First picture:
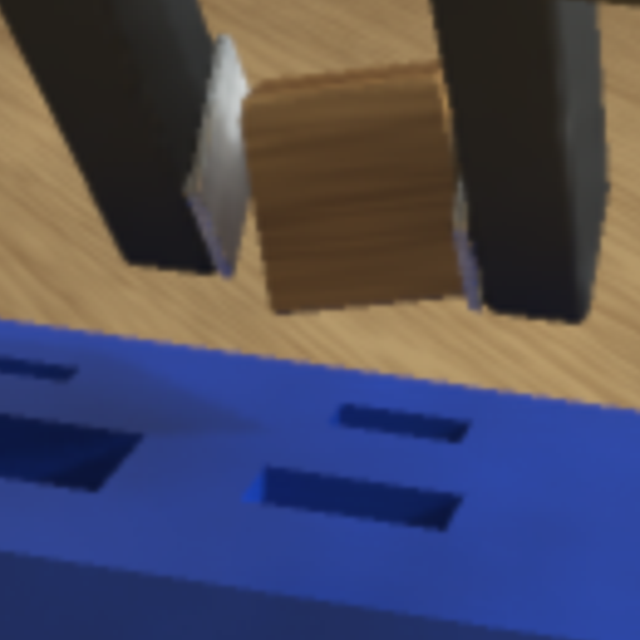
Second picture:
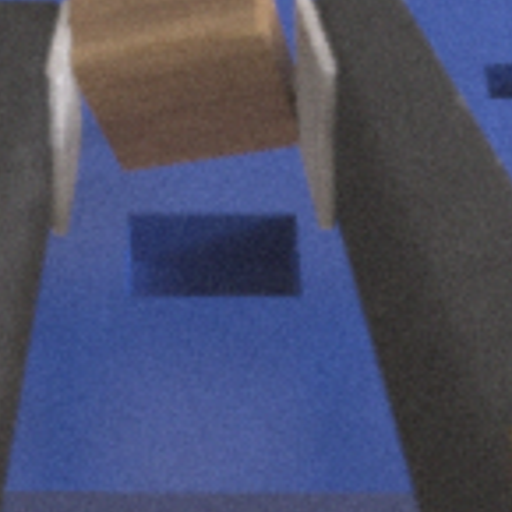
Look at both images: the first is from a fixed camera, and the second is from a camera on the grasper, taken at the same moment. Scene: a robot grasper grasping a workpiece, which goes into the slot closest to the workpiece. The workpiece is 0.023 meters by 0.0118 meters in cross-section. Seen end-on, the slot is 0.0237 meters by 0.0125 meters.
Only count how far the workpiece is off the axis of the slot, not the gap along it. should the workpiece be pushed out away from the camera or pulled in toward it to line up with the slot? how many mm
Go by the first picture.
pulled in toward the camera, 6.5 mm
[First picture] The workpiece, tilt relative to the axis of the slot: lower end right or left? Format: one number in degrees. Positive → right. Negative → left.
13
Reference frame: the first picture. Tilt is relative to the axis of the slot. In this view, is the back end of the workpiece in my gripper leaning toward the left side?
Yes
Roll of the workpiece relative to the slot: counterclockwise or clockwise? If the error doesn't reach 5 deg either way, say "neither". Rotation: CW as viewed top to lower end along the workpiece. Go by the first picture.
neither
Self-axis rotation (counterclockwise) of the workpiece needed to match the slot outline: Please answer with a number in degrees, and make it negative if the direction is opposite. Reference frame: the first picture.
-1
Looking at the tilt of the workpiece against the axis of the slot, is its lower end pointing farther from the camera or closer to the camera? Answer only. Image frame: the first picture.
closer
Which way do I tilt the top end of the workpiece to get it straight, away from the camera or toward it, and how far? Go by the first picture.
Toward the camera, 2 degrees
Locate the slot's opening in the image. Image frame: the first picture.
[353, 497]
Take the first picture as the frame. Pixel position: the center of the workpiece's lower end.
[379, 293]
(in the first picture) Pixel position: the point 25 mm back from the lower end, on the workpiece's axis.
[346, 79]
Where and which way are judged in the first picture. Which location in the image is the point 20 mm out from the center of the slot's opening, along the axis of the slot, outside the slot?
[368, 331]
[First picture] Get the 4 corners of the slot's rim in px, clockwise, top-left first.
[264, 465], [464, 495], [445, 531], [239, 500]
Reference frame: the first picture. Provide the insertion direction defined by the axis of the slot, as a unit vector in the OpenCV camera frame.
[-0.09, 0.95, 0.29]
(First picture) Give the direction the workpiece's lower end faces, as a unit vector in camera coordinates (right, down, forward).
[0.15, 0.96, 0.25]
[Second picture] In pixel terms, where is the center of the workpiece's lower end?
[211, 122]
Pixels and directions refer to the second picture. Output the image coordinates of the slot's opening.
[212, 253]
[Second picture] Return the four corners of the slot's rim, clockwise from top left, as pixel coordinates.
[127, 213], [296, 213], [302, 296], [125, 296]
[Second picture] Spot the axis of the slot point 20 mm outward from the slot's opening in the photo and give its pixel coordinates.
[214, 176]
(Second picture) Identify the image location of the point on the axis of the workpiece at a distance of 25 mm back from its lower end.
[162, 5]
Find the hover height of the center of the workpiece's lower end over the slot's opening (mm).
22.6 mm
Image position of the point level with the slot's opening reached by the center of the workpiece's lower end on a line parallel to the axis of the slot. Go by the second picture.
[209, 211]
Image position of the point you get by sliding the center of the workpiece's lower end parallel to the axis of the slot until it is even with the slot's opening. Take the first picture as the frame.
[362, 479]
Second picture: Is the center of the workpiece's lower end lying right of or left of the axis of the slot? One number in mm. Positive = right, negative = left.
-0.5
